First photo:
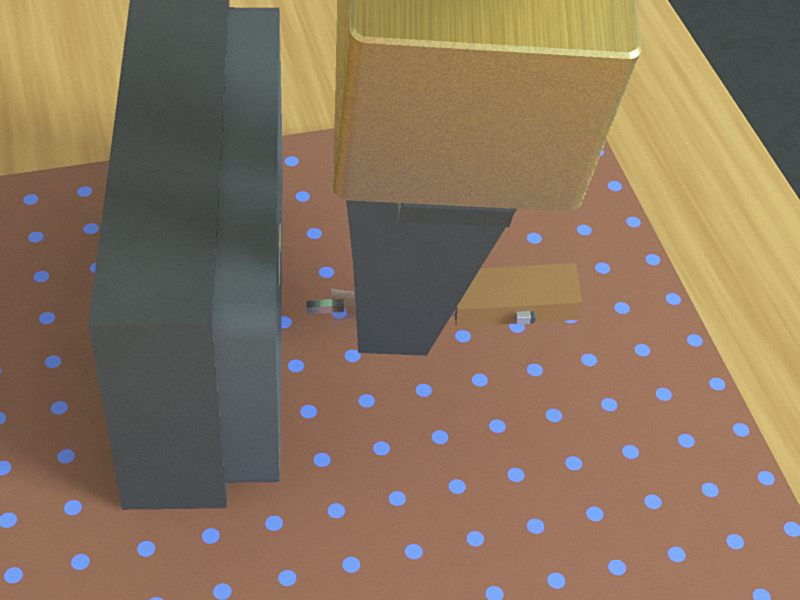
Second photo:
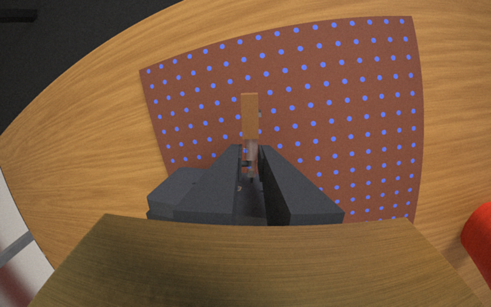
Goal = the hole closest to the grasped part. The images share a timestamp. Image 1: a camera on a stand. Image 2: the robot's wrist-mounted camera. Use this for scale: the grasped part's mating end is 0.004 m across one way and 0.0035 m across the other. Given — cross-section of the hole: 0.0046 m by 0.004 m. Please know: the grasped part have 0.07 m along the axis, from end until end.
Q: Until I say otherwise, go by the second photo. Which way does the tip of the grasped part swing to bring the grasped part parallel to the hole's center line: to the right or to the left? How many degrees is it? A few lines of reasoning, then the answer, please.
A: Tip at (251, 182)
50 mm back along its center line: (250, 121)
If it were straight, that would be at (252, 120)
The difference has a component of 2.3 px to the left
At about 1.38 px/mm, that's 2.3 / 1.38 = 1.7 mm
Its tail end leans asin(1.7 / 50) = 2° that way, so its tip points to the right
=> 2° left
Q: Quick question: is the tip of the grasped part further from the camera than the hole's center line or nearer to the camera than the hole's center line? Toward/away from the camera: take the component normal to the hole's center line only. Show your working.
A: The second photo: tip at (251, 182), hole at (261, 191)
The first photo: tip at (306, 307), hole at (278, 330)
Let g be the gap along the axis, d the offset away from the second photo's camera, and s the offset to the right in the second photo
s ≈ -8.2 mm
In the second photo it looks 7.0 mm out along the axis: 0.87 g + 0.5 d + 0.01 s = 7.0
In the first photo it looks 7.2 mm out along the axis: 1.0 g + 0.02 d - 0.01 s = 7.2
Solving: g = 7.1 mm, d = 1.8 mm
=> Further
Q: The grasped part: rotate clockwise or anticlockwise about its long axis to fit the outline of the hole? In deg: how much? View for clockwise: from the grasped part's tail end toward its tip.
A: Unclear from this view: somewhere between 25° clockwise and 4° anticlockwise. I'd look again from closer, or from another side.
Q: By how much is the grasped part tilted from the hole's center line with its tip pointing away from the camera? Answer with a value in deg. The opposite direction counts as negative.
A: 3
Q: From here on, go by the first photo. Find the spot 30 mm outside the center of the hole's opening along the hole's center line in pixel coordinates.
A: (396, 330)
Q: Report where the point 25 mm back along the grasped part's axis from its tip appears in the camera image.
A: (403, 301)
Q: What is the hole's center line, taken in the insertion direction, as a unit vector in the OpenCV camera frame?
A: [-1.00, 0.00, -0.07]
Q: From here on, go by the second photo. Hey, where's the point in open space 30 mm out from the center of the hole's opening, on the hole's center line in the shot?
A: (262, 156)
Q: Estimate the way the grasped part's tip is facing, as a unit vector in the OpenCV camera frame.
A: [0.04, 0.92, 0.39]
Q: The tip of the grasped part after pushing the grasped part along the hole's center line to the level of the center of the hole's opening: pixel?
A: (251, 189)
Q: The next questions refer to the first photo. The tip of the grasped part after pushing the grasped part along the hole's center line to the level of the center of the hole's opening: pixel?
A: (279, 307)
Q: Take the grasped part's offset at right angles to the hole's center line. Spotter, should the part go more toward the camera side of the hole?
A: Yes
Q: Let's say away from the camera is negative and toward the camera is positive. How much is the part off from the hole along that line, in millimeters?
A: -5.9 mm
